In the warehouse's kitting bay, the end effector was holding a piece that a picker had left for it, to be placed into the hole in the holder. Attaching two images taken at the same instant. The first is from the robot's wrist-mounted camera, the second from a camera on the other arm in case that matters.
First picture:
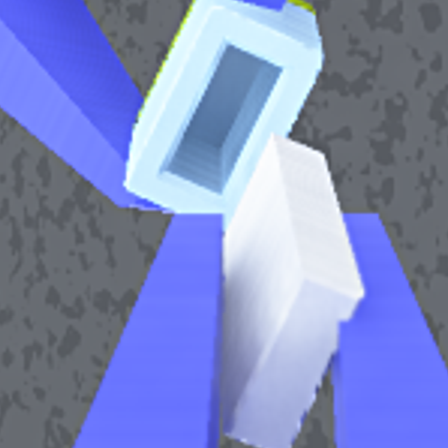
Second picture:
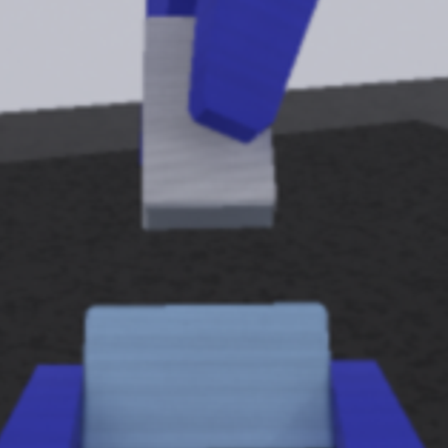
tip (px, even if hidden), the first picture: (266, 208)
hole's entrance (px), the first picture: (224, 122)
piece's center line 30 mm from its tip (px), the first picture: (287, 328)
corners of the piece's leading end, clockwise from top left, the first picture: (274, 136), (316, 154), (258, 279), (215, 262)
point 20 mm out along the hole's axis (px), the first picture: (225, 180)
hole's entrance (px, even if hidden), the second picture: (206, 334)
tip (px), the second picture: (208, 217)
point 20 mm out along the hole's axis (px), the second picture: (205, 206)
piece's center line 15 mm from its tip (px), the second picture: (206, 136)
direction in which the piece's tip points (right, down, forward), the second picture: [0.04, 0.72, -0.70]
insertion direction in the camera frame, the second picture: [0.02, 0.74, -0.67]
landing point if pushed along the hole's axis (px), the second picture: (210, 353)
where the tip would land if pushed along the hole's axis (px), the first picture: (261, 142)

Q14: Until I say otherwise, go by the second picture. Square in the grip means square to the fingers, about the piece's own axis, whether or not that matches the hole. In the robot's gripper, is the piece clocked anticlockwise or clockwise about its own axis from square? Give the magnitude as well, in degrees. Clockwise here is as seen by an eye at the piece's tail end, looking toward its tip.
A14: clockwise, 25°

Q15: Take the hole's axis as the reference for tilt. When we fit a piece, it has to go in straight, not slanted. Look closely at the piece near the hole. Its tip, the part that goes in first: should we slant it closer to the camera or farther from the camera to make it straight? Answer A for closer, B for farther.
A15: B

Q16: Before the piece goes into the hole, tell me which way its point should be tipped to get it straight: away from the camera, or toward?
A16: Away

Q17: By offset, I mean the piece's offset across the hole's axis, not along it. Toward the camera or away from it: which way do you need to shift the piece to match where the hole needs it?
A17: Toward

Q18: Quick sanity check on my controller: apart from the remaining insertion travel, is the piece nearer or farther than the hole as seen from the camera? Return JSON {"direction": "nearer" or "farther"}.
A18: {"direction": "farther"}

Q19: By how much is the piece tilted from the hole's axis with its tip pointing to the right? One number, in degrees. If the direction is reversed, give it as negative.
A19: 1
